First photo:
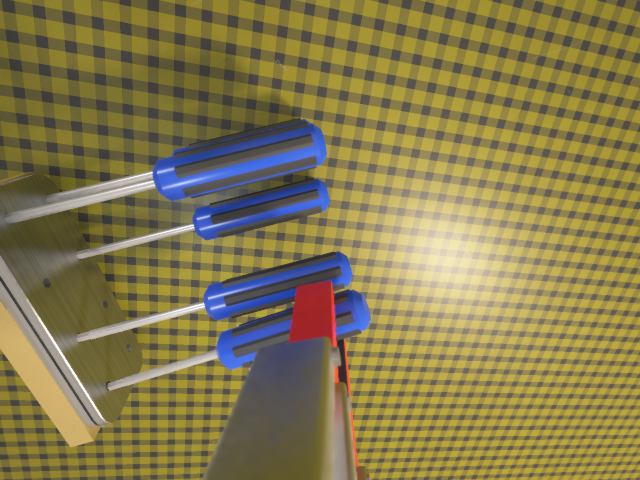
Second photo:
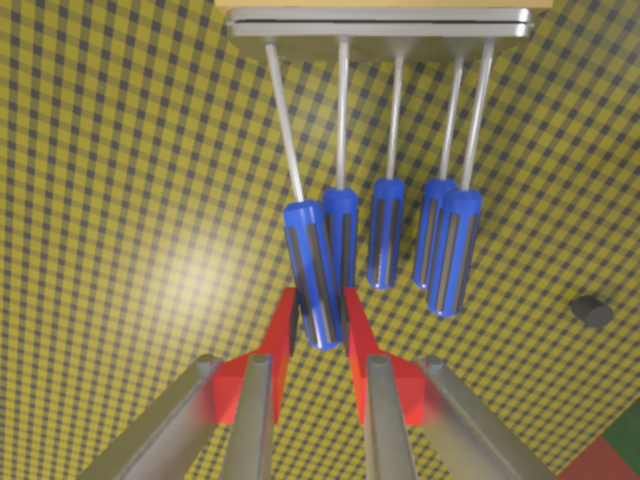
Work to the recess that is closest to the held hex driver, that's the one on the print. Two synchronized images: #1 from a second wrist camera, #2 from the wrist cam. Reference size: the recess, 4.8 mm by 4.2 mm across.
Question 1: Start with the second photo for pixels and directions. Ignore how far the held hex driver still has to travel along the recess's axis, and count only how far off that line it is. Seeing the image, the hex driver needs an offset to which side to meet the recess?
The right
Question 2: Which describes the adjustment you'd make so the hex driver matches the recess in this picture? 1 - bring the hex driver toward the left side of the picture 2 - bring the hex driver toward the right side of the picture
2
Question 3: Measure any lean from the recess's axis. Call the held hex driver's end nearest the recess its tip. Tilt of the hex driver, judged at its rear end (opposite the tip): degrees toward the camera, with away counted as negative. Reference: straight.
14°
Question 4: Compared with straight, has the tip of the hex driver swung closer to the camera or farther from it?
farther
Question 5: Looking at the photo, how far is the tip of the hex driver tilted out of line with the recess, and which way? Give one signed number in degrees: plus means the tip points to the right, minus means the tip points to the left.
-9°
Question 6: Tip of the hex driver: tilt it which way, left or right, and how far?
9° to the right
